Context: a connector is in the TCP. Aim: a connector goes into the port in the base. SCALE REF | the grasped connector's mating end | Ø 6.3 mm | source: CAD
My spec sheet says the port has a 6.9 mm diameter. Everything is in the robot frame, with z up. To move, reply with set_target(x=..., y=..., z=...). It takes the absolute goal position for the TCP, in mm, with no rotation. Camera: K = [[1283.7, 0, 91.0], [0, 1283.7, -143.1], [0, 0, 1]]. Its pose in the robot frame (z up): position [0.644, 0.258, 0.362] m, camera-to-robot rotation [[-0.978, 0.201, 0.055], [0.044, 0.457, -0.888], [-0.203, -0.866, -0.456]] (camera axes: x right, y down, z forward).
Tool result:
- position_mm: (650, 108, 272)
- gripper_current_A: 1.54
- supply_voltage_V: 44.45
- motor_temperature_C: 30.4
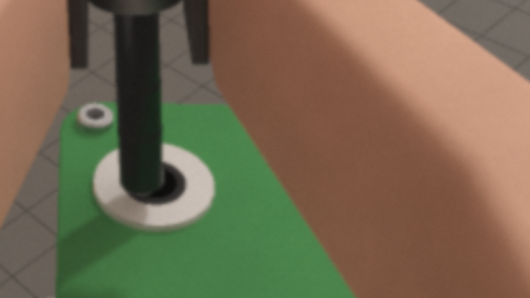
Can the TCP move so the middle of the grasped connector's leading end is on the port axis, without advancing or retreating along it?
set_target(x=648, y=104, z=272)
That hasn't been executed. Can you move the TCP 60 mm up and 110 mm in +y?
set_target(x=650, y=218, z=332)
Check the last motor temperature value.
30.4 C
